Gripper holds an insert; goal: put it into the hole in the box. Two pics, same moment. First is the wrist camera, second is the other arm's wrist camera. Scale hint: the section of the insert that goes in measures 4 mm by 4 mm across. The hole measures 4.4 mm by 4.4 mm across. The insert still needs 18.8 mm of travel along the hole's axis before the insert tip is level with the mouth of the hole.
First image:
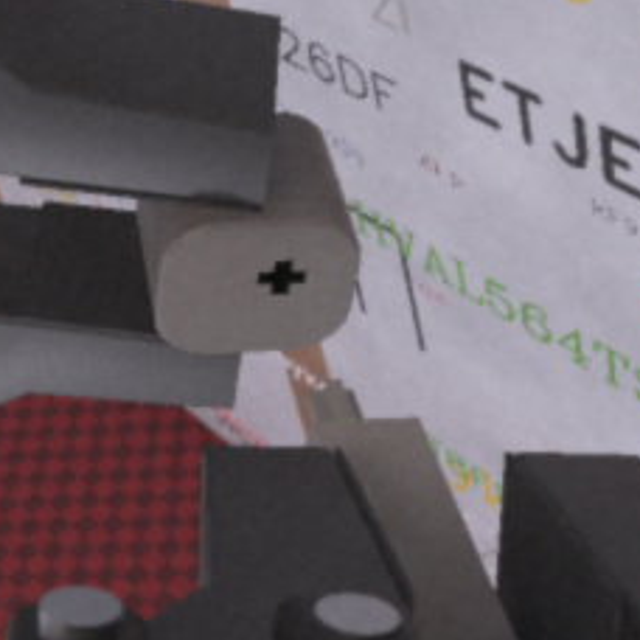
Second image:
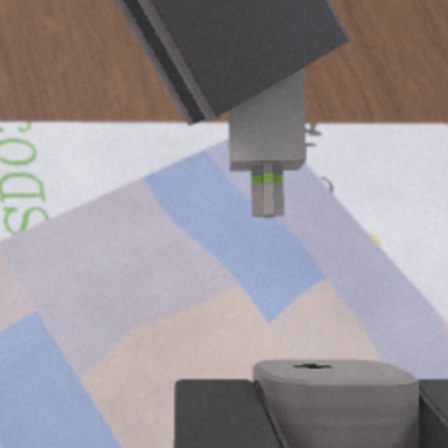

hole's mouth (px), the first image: (281, 277)
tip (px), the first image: (328, 394)
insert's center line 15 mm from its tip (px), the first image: (386, 544)
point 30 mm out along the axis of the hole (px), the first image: (353, 545)
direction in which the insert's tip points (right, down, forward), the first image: [-0.12, -0.63, 0.77]
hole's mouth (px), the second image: (312, 366)
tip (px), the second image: (268, 216)
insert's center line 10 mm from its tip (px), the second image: (265, 138)
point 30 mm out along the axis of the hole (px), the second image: (309, 128)
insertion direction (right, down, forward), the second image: [0.00, 1.00, -0.07]
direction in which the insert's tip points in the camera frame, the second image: [0.00, 0.99, -0.15]
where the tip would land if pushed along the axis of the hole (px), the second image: (269, 366)
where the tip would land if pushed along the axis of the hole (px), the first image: (284, 237)
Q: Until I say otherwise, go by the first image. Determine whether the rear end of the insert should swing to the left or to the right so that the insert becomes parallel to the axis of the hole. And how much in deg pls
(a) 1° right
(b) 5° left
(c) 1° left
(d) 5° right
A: b
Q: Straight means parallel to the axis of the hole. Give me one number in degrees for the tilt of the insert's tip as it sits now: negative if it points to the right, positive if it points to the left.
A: +5°
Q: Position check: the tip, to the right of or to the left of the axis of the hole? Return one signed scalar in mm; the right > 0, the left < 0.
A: 1.2
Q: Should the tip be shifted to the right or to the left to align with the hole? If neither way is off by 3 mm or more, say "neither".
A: neither
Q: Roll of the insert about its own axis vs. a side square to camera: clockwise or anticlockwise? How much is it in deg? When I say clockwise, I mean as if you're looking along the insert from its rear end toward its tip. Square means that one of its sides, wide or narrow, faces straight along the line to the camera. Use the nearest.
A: 27° clockwise
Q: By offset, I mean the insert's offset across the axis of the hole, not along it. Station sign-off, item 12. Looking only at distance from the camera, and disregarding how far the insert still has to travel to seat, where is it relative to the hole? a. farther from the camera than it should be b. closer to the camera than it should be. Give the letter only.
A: b
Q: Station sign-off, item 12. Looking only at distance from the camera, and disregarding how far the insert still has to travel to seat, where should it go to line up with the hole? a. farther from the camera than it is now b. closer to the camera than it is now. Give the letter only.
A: a
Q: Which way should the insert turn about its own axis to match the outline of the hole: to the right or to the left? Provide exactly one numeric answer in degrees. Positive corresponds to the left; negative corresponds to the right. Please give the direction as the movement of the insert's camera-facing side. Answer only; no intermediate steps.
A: 6
